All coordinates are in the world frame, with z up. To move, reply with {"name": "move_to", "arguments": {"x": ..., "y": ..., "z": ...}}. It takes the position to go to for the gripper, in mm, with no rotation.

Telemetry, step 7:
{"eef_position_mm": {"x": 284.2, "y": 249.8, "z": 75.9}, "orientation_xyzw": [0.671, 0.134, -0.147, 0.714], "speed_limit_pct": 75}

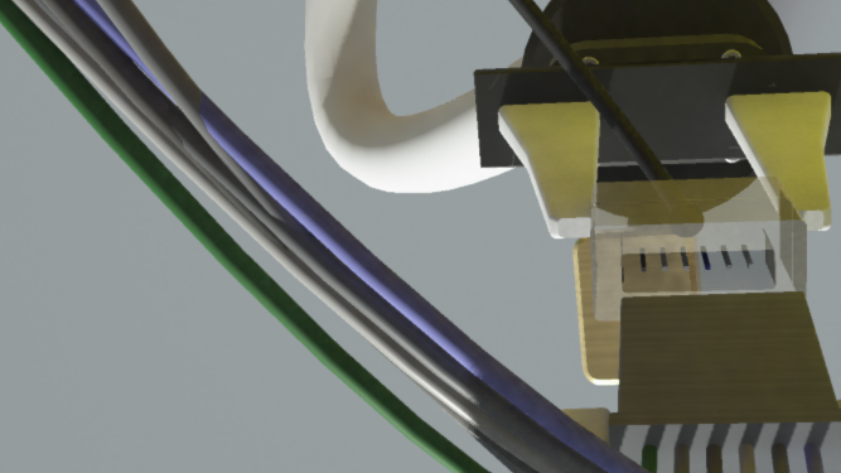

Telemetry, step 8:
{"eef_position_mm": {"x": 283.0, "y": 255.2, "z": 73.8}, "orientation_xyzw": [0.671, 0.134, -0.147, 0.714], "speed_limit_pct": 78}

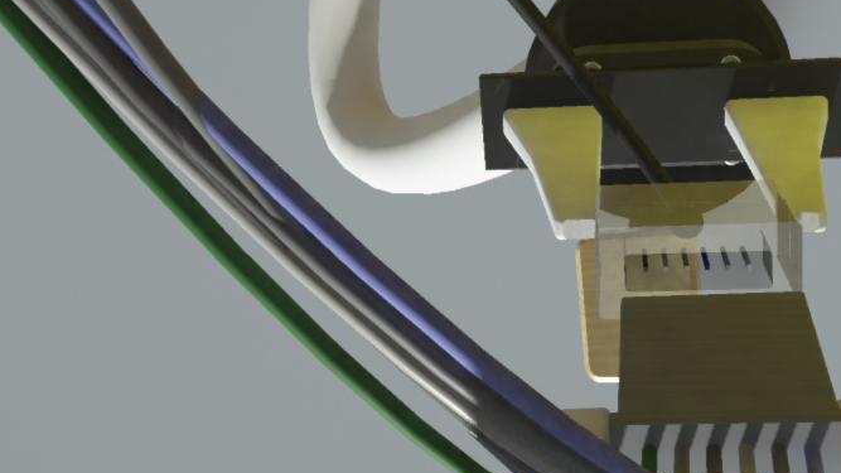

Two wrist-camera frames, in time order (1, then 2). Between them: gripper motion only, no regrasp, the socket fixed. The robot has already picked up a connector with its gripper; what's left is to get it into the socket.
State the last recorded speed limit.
78%
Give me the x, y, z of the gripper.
{"x": 283.0, "y": 255.2, "z": 73.8}
